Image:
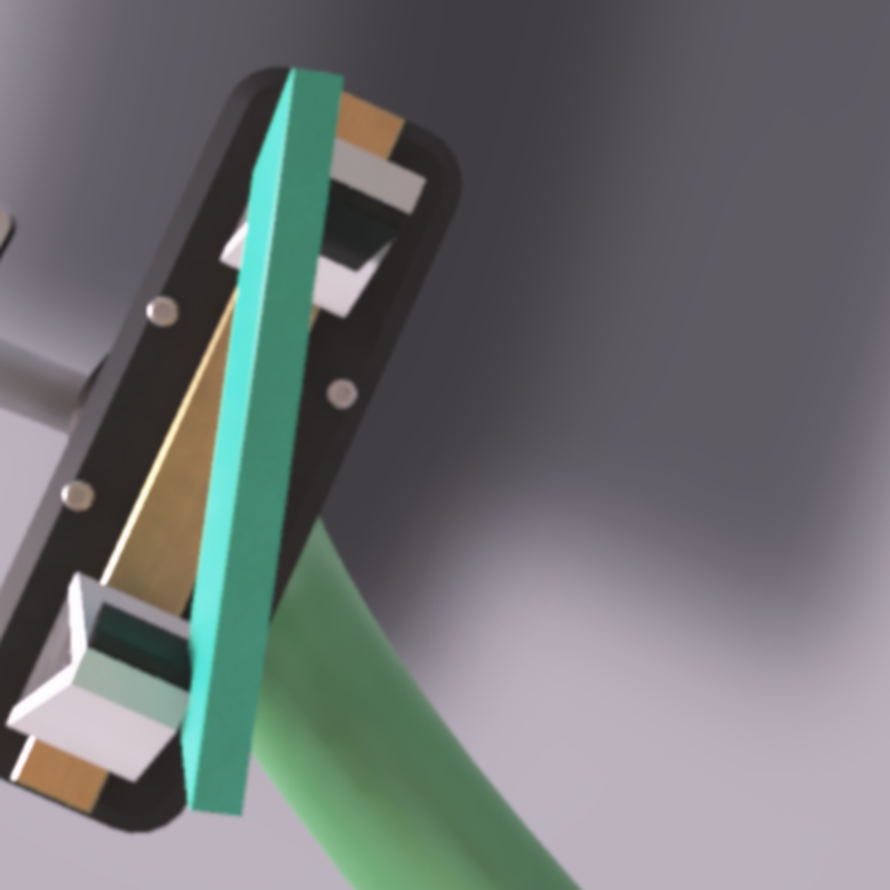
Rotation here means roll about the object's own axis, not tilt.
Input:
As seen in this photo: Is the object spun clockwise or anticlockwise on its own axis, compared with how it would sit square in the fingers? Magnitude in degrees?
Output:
Anticlockwise, 17°
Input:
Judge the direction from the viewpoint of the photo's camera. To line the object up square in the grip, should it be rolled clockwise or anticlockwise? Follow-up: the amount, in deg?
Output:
Clockwise, 17°
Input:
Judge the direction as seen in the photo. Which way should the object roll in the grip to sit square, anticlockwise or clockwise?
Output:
Clockwise
